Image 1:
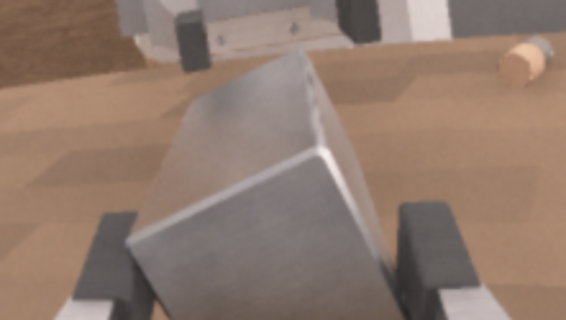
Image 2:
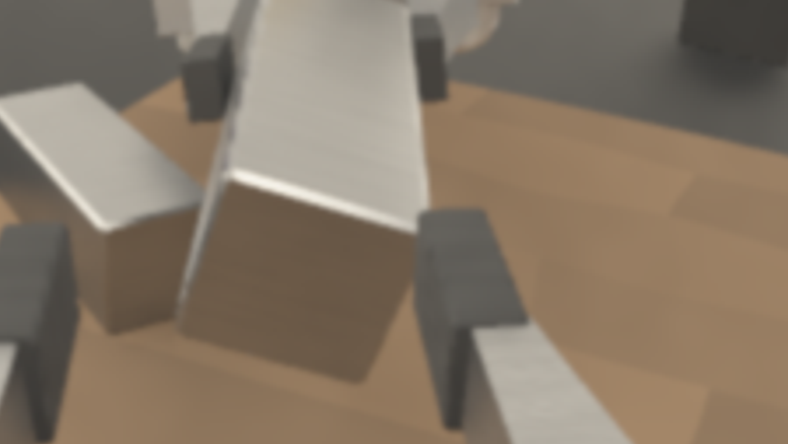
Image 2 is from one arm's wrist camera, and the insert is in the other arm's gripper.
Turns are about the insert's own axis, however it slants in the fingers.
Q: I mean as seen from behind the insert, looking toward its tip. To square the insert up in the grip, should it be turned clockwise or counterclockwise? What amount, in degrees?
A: clockwise, 25°
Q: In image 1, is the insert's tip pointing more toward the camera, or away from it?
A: away
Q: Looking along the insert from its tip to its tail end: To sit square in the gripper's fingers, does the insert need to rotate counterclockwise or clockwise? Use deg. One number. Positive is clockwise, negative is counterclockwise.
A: -25
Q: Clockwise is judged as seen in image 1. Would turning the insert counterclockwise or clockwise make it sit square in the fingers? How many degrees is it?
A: clockwise, 25°
